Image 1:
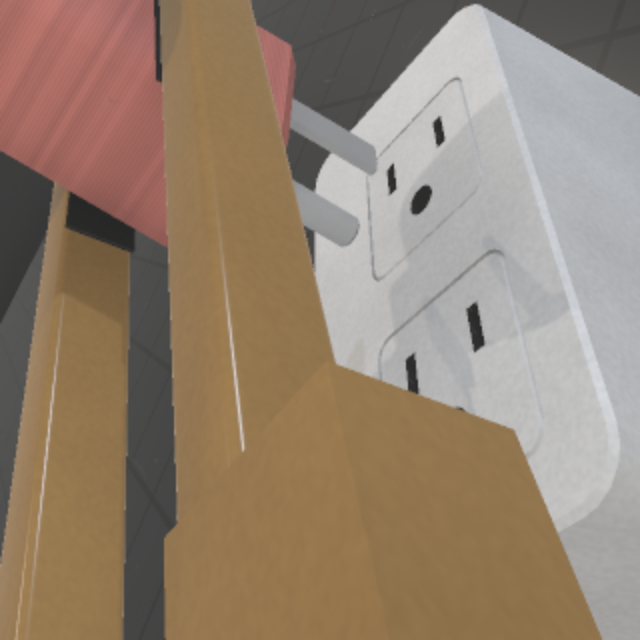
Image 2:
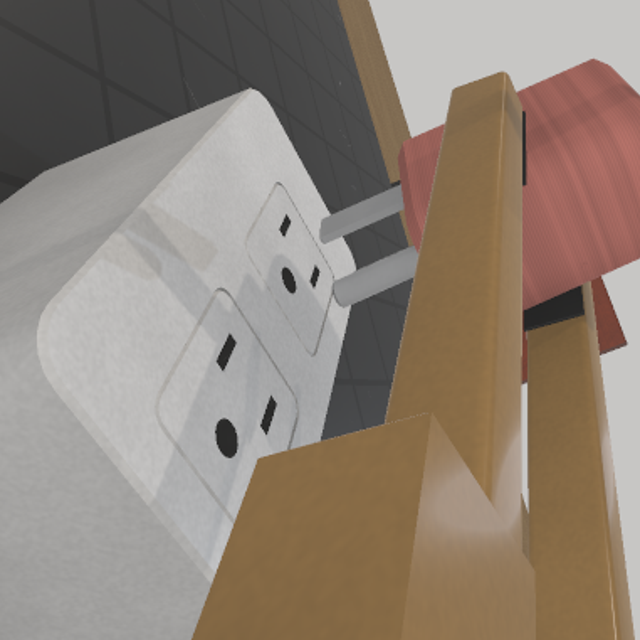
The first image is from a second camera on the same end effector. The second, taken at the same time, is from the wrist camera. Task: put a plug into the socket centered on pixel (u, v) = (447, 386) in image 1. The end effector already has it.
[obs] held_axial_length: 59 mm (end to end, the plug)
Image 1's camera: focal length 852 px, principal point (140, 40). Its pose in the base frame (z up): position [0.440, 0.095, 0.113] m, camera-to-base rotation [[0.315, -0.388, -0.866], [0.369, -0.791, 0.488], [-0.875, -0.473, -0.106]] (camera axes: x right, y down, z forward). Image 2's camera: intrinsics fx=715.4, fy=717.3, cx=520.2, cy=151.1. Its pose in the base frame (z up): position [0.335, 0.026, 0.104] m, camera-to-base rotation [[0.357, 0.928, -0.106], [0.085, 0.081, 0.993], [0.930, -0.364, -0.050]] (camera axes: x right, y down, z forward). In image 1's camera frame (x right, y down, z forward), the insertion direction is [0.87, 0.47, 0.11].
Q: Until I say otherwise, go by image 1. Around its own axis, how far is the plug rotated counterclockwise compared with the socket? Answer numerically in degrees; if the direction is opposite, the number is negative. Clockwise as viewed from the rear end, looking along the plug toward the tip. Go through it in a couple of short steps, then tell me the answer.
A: Across its tip, its midline runs from (324, 241) to (379, 177)
Matched to the socket, that would run from (324, 238) to (379, 180)
So it's rolled about 6° counterclockwise
Answer: 6

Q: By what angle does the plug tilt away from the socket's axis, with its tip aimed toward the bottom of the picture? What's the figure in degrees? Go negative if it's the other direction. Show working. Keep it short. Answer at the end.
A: Tip at (351, 210)
50 mm back along its center line: (60, 38)
If it were straight, that would be at (52, 51)
The difference has a component of 16.2 px toward the top of the picture
At about 6.92 px/mm, that's 16.2 / 6.92 = 2.3 mm
Its rear end leans asin(2.3 / 50) = 3° that way, so its tip points toward the bottom of the picture
Answer: 3

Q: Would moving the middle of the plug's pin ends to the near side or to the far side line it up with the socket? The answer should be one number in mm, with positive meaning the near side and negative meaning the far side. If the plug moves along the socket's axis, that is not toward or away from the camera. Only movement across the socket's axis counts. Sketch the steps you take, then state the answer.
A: Image 1: tip at (351, 210), socket at (447, 386)
Image 2: tip at (337, 275), socket at (238, 407)
Let g be the gap along the axis, d the offset away from image 1's camera, and s the offset downward in image 1
s ≈ -14.9 mm
In image 1 it looks 20.7 mm out along the axis: 0.84 g + 0.54 d + 0.04 s = 20.7
In image 2 it looks -15.1 mm across the axis (down is positive): -0.95 d - 0.3 s = -15.1
Solving: g = 12.1 mm, d = 20.6 mm
Answer: 20.6

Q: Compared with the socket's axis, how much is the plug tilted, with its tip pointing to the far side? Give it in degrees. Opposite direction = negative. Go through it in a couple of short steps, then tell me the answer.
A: If it were straight, the plug would be seen about 67° from end-on
It's seen about 71° from end-on
Its rear end leans 71 - 67 = 4° to the far side, so its tip points to the near side
Answer: -4
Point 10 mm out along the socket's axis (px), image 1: (379, 351)
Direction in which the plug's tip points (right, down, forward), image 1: [0.86, 0.51, 0.03]
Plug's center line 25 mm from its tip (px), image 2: (469, 217)
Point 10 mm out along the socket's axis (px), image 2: (302, 383)
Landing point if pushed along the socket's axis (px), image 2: (273, 300)
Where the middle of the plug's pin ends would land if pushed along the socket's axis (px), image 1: (419, 246)

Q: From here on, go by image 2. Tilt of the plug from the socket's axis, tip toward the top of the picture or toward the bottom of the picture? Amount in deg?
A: 3° down

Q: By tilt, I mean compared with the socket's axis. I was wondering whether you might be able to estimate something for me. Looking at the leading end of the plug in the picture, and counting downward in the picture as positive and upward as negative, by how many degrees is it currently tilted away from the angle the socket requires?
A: +3°
